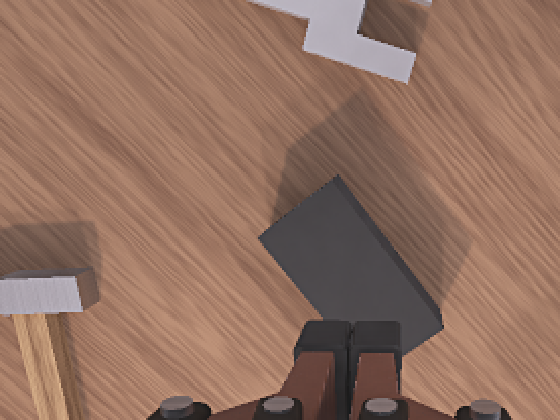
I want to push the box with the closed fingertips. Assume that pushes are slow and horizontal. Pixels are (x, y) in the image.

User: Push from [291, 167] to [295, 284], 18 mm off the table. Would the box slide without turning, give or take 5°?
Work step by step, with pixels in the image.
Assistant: In the image, it goes mostly down.
The center of mass is at [354, 276].
The push's line passes left of the center of mass.
Pushing down, left of the center of mass, turns it counterclockwise.
Answer: No.
